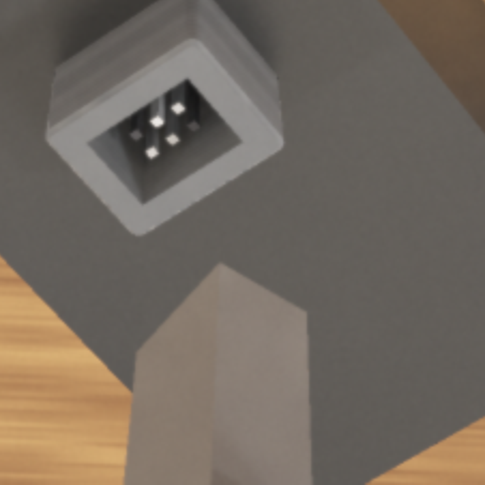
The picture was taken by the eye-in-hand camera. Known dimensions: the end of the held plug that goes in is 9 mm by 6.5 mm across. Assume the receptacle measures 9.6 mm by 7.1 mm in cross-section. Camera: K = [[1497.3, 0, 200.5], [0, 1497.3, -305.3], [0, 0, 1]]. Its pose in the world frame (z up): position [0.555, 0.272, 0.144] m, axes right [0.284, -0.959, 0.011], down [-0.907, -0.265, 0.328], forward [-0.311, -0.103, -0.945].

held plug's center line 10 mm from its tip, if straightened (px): [225, 459]
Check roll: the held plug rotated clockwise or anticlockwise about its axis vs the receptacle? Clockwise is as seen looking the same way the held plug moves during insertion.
anticlockwise
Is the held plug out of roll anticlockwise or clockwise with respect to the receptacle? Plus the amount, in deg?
anticlockwise, 18.6 deg
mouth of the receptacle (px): [164, 142]
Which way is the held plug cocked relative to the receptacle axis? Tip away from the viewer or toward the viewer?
toward
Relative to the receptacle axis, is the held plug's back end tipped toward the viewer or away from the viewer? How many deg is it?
away, 3.5 deg
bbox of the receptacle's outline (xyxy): [86, 77, 243, 205]
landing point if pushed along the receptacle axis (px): [214, 122]
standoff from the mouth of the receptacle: 21.4 mm
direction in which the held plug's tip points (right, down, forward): [0.04, -0.38, 0.92]
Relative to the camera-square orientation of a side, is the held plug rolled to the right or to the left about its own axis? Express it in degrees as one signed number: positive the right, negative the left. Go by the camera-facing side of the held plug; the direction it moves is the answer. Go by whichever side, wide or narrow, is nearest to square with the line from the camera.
33.5
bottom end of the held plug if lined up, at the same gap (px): [160, 351]
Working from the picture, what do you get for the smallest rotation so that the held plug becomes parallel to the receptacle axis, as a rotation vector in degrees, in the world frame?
[2, 4, 0]
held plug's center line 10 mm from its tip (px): [215, 467]
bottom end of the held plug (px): [221, 328]
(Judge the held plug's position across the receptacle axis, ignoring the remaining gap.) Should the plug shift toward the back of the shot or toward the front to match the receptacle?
Toward the back
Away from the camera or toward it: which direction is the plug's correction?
Away from the camera.
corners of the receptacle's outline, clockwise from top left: [86, 143], [187, 77], [243, 142], [142, 205]
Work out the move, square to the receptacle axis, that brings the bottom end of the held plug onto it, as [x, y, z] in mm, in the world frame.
[-2.7, 3.1, 0.0]
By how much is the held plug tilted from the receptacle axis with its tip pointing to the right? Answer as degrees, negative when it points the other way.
3.0
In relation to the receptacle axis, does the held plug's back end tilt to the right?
no
